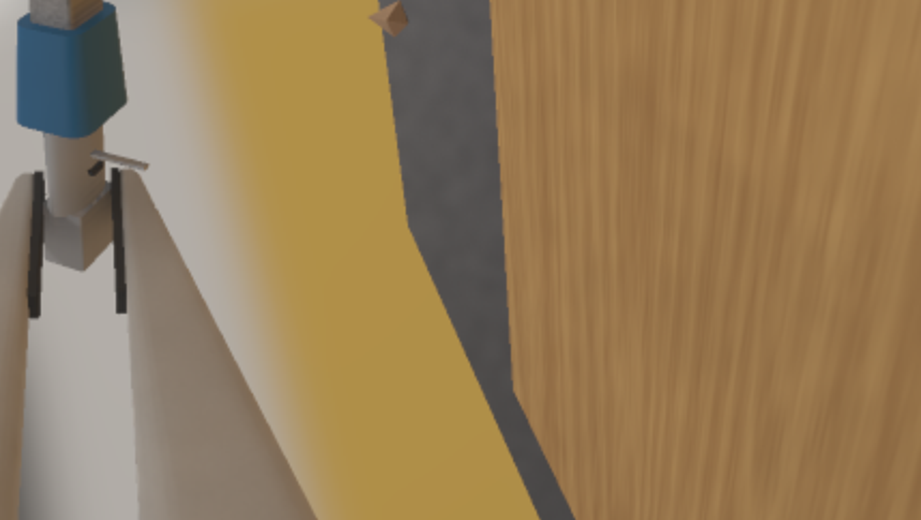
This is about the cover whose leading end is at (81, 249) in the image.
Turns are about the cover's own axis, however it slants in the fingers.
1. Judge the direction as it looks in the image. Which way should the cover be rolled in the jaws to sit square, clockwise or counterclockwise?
counterclockwise
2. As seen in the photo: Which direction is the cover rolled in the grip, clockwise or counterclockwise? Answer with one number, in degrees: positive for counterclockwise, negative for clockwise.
-31
